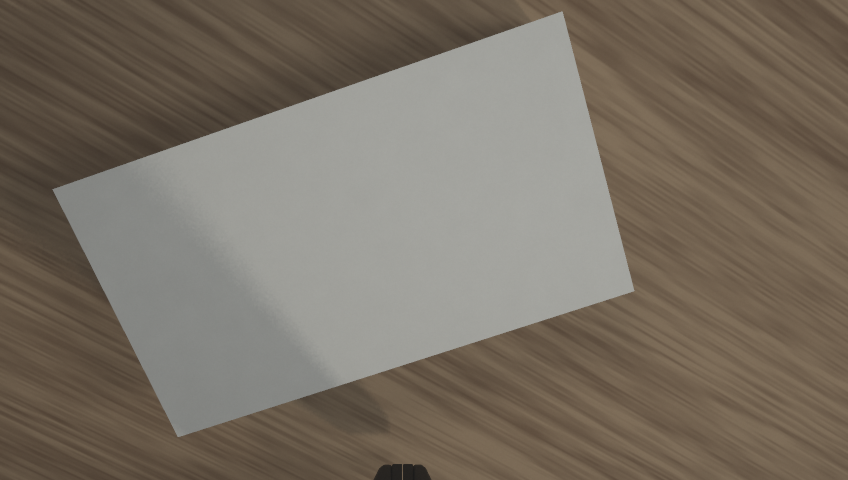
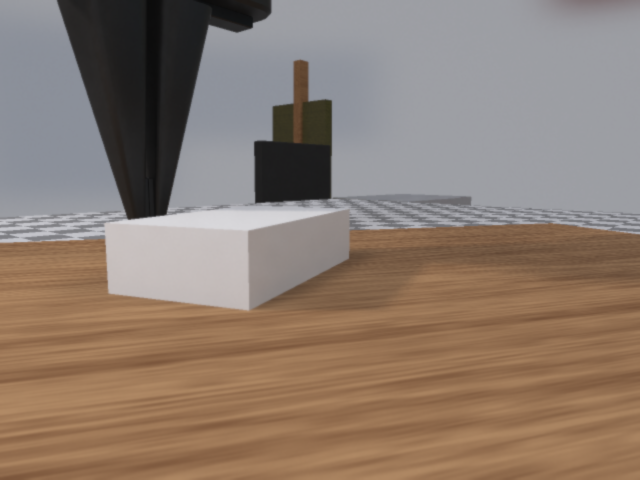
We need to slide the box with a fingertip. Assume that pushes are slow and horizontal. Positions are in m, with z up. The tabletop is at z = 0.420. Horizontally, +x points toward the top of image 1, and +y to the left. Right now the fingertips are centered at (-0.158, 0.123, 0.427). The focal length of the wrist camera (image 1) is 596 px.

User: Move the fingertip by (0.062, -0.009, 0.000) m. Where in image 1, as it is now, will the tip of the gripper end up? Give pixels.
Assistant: (441, 217)

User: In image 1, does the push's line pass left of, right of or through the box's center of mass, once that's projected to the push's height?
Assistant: Right of it

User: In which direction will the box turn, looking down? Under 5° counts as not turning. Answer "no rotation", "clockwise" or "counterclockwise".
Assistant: counterclockwise
